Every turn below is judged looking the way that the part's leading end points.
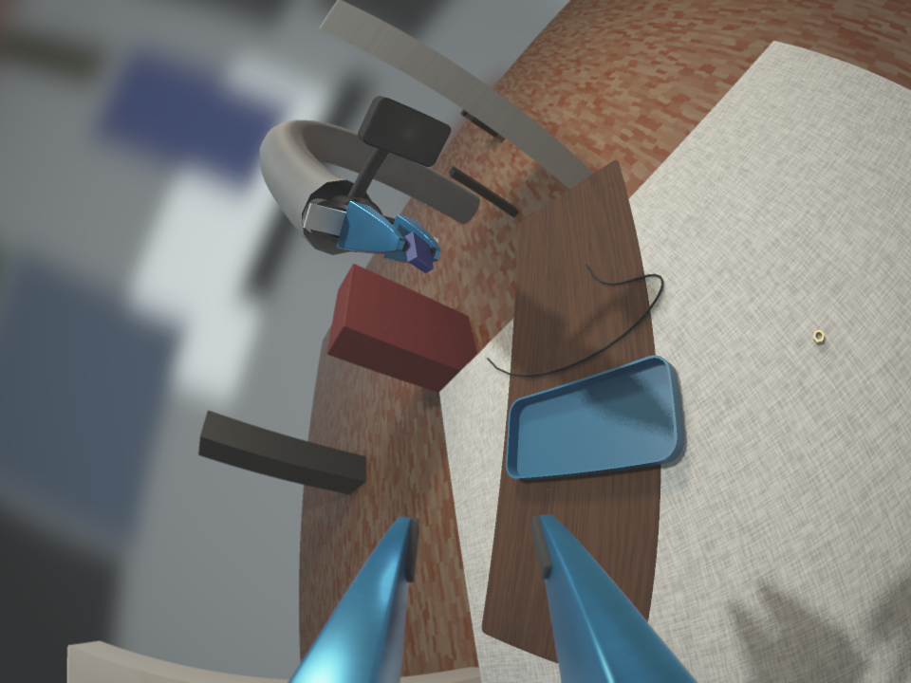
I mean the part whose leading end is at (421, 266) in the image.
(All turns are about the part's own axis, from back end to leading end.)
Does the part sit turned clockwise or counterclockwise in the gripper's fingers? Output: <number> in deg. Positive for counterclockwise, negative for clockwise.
22
